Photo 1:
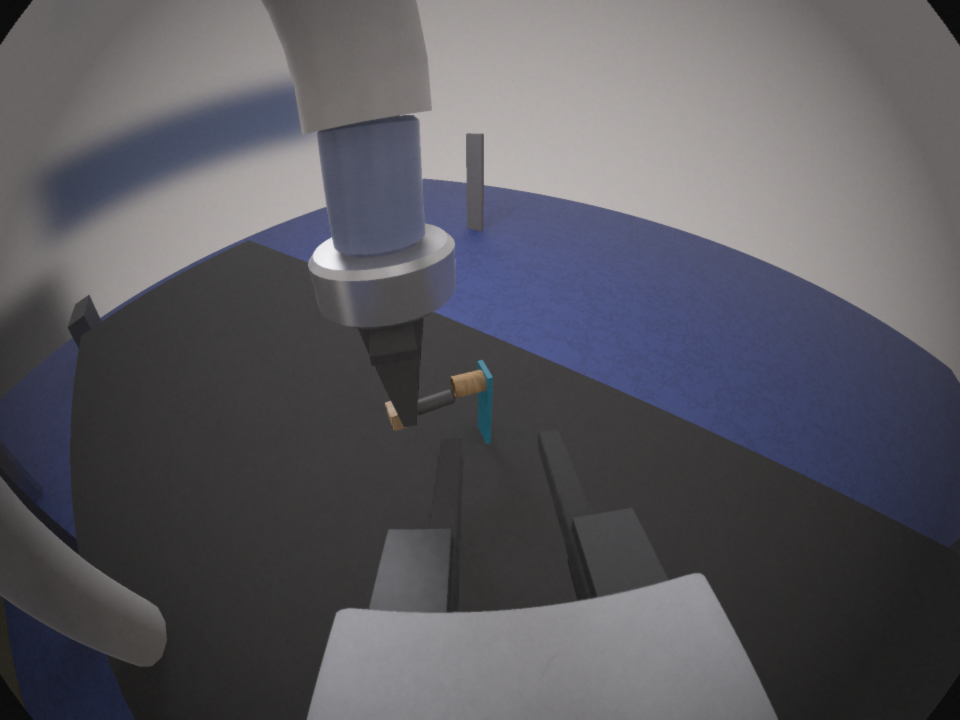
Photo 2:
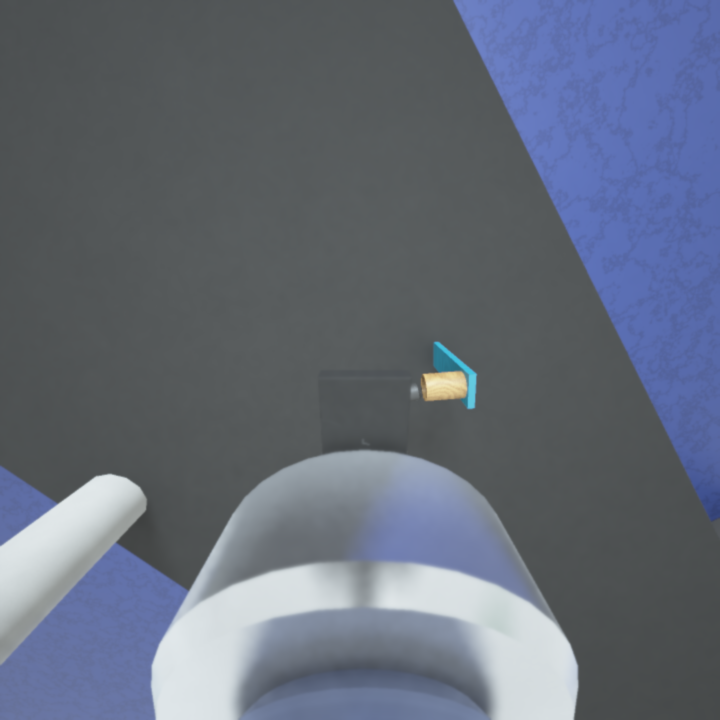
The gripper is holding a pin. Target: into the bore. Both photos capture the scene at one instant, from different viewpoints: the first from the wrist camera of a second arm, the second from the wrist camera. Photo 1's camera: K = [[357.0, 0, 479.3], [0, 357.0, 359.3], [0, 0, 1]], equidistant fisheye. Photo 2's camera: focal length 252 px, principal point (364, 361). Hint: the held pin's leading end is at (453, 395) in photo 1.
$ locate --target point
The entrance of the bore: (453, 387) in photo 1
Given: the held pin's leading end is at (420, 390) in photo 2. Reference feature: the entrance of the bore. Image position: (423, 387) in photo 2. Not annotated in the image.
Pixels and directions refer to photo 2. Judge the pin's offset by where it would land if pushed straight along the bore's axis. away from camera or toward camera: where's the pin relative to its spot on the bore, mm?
away from camera, 6 mm
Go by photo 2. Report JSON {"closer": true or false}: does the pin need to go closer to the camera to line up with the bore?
{"closer": true}
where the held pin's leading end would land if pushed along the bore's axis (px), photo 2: (422, 390)
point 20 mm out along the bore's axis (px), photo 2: (393, 389)
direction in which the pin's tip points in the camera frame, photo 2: [0.98, -0.19, -0.07]
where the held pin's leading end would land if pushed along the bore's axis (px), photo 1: (455, 395)
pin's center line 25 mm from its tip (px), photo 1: (423, 405)
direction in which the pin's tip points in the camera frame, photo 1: [0.89, -0.29, 0.35]
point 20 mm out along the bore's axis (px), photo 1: (429, 393)
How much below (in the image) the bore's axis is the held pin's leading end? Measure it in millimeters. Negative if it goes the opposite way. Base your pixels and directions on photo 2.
2
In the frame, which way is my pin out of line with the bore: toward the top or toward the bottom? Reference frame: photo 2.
bottom
